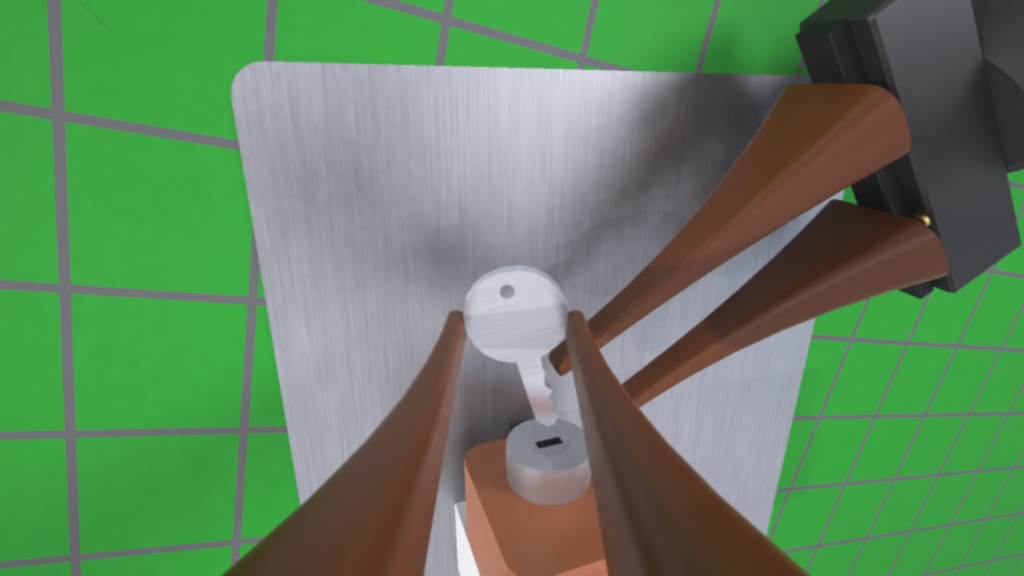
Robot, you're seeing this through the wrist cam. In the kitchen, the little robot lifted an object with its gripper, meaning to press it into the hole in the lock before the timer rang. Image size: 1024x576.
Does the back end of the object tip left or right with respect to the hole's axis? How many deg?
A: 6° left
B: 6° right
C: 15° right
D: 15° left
D
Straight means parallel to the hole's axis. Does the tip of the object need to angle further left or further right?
Further left
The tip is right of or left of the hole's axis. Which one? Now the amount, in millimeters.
right, 0.1 mm
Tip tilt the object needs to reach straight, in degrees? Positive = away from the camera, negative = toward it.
-7°
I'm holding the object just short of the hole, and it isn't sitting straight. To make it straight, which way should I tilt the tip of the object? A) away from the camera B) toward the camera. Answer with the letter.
B
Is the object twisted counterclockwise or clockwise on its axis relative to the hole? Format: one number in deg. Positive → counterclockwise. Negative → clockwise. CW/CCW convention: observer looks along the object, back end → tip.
-20
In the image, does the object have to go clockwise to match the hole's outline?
No.
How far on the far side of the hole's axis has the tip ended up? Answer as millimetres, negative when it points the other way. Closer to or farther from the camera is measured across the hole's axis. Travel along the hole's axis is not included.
-0.3
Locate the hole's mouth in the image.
[549, 442]
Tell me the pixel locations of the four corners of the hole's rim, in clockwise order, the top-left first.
[534, 442], [559, 436], [563, 443], [538, 448]
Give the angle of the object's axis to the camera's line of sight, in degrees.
50°
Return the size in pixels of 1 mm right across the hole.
3.3
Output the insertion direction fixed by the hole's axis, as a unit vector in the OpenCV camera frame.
[0.00, 0.94, 0.35]
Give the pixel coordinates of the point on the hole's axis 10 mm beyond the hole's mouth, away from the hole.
[549, 414]
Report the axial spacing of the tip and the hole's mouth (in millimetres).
7.5 mm
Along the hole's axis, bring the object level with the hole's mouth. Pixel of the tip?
[549, 443]
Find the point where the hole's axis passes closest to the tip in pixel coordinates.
[549, 421]
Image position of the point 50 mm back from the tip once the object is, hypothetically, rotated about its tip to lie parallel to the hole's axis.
[554, 262]
